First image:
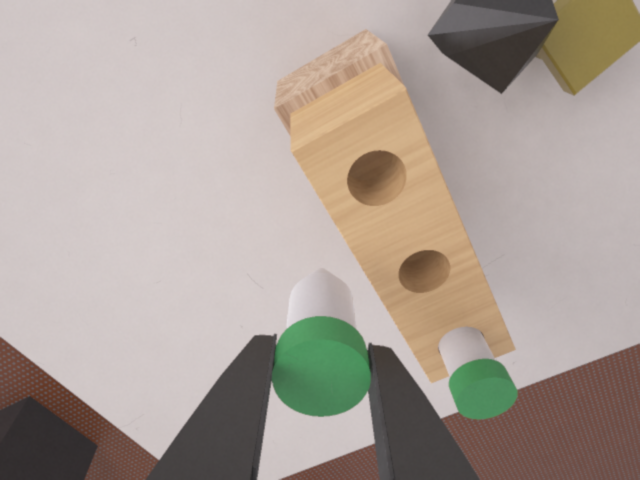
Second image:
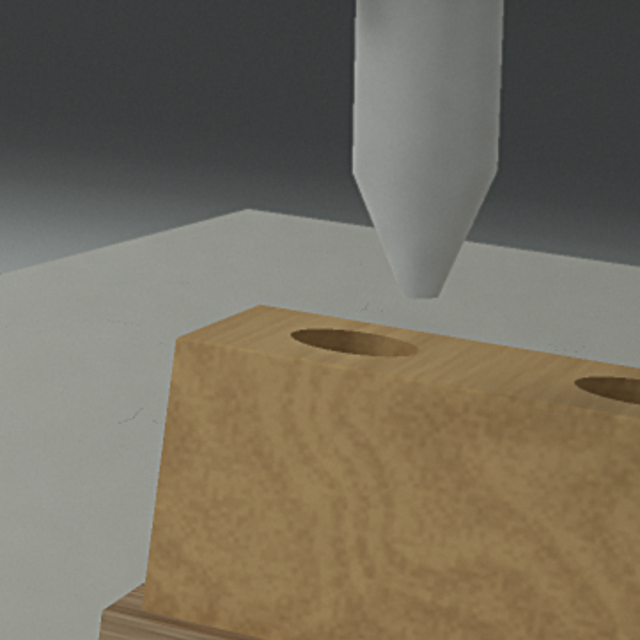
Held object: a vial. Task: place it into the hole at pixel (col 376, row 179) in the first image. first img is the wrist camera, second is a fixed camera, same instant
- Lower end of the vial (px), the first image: (321, 274)
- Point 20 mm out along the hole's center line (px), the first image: (388, 207)
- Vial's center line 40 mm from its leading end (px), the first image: (321, 354)
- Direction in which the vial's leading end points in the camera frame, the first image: [0.00, -0.42, 0.91]
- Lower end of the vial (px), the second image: (420, 296)
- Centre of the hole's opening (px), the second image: (354, 342)
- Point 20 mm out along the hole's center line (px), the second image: (375, 209)
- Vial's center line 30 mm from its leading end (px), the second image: (427, 65)
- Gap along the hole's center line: 13.0 mm
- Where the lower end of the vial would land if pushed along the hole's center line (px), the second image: (405, 391)
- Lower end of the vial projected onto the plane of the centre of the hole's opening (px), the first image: (319, 252)

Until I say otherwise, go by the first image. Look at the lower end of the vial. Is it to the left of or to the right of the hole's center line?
Left

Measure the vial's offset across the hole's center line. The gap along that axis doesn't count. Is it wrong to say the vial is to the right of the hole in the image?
Yes

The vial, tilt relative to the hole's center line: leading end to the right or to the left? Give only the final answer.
Right

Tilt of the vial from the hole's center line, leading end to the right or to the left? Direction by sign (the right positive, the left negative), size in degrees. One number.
2

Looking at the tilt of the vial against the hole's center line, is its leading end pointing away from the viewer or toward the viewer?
Away

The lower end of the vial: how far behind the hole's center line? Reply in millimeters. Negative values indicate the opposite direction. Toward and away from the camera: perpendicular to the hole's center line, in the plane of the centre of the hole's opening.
22.1
